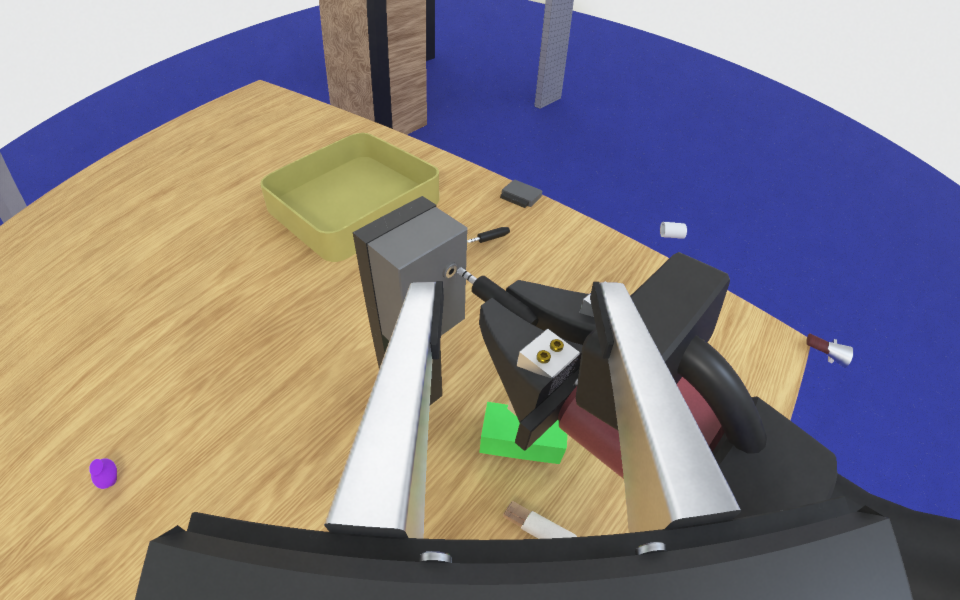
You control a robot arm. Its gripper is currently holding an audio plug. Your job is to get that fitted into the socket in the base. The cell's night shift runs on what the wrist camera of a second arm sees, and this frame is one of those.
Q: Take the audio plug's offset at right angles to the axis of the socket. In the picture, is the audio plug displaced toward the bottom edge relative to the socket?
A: No
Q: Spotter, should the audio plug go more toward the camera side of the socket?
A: Yes
